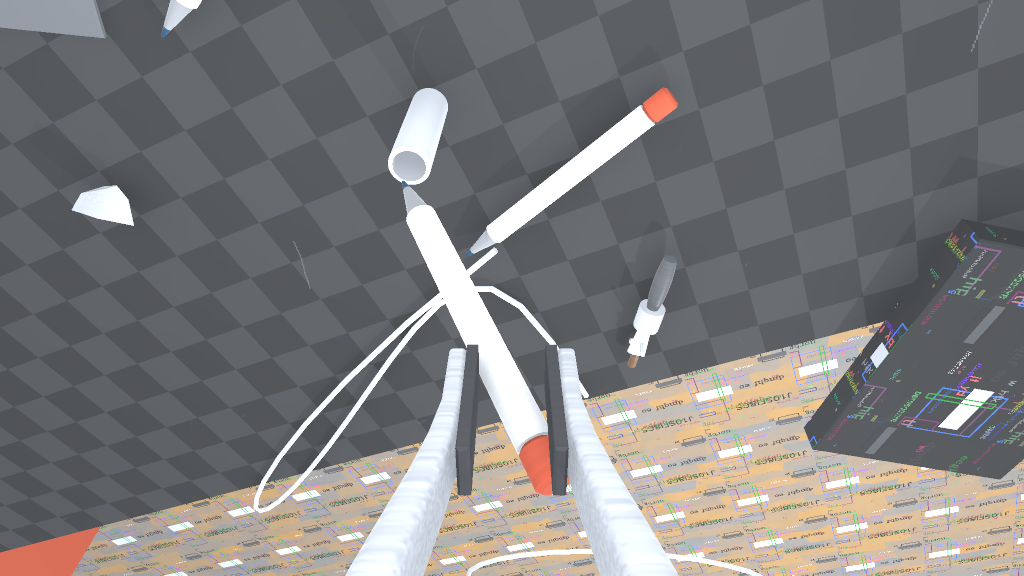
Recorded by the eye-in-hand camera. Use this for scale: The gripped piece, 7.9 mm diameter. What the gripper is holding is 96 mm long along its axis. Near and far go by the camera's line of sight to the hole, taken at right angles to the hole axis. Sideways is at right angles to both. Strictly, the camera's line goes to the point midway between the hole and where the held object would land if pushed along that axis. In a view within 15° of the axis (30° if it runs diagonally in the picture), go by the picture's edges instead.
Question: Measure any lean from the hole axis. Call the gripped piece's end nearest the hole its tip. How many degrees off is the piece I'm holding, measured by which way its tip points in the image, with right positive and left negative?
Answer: -28°
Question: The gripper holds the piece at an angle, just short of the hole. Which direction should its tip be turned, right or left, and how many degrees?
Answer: Right, 28 degrees
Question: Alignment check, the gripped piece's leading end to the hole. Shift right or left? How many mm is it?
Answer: right, 0.2 mm
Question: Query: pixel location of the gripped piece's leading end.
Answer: (403, 181)
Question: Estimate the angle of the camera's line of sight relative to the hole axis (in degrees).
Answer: 30°
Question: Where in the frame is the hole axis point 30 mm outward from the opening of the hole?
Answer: (389, 224)
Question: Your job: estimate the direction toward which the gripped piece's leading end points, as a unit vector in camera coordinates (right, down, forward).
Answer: [-0.40, -0.70, 0.59]
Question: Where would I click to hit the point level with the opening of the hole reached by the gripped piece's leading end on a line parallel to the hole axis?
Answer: (407, 170)
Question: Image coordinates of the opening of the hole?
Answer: (409, 166)
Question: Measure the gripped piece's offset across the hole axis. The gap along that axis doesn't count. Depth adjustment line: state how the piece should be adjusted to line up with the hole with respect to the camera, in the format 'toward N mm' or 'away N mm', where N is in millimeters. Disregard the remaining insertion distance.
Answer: toward 1.3 mm
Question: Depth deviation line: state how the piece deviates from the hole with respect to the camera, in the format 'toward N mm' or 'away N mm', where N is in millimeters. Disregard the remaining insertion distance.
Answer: away 1.3 mm
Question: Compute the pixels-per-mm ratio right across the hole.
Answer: 3.6
